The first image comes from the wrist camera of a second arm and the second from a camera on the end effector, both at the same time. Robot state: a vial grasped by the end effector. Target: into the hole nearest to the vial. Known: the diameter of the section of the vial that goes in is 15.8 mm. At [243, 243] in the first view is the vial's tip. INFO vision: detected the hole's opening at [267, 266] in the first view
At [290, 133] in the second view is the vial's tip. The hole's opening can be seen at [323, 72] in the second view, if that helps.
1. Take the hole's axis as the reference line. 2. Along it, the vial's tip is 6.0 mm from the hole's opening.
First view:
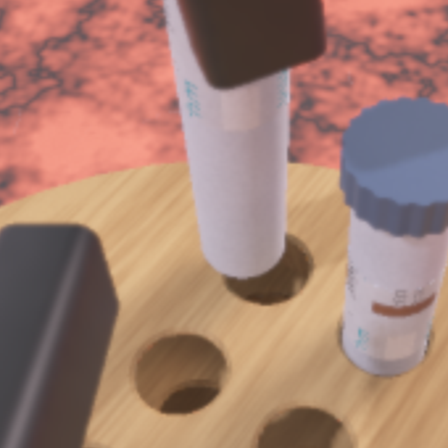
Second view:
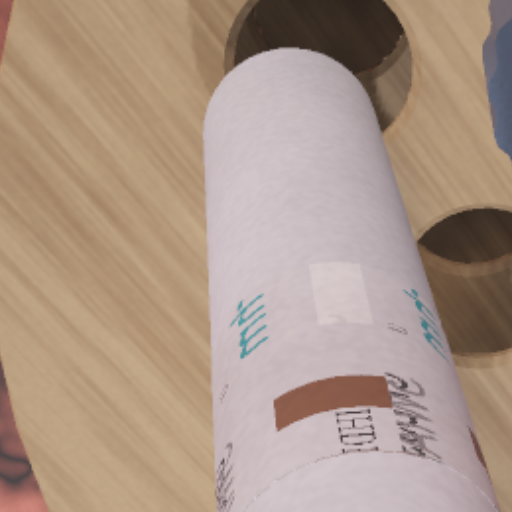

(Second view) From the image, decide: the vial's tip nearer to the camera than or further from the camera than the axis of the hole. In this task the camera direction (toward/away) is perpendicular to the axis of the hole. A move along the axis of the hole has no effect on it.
Further

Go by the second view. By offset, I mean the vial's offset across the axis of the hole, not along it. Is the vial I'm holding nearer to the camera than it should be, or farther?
It's farther than it should be.

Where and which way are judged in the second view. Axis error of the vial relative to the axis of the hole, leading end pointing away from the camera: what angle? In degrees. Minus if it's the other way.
+1
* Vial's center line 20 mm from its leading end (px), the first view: [239, 185]
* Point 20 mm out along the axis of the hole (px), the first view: [262, 203]
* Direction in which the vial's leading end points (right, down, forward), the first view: [-0.08, 0.47, 0.88]
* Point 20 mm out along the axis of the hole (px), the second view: [314, 152]
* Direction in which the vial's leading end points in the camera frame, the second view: [-0.12, -0.61, 0.78]
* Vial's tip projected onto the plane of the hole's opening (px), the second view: [293, 110]
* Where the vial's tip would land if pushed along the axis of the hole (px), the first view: [245, 260]
